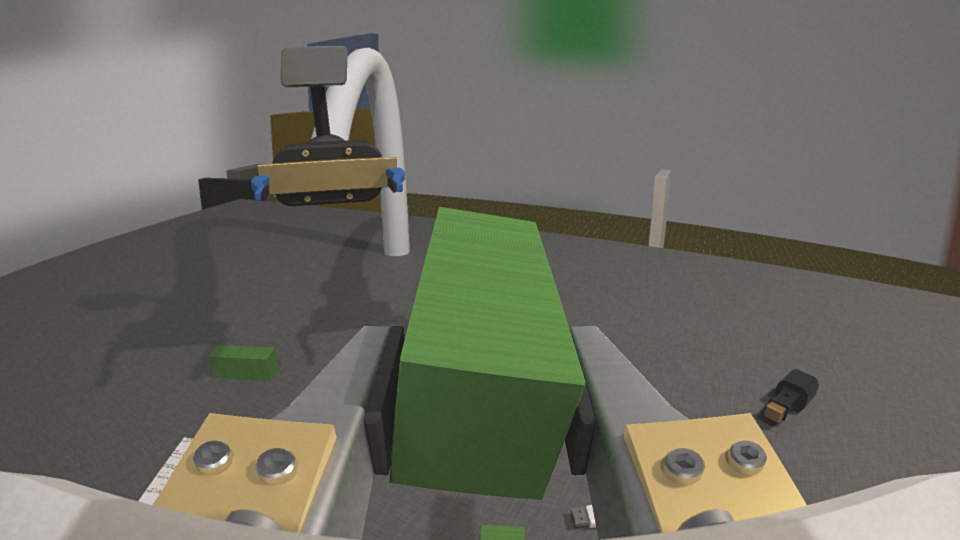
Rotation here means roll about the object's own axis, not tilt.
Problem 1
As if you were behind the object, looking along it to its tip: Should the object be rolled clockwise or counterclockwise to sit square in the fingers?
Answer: counterclockwise
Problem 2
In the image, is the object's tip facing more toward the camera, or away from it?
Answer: away
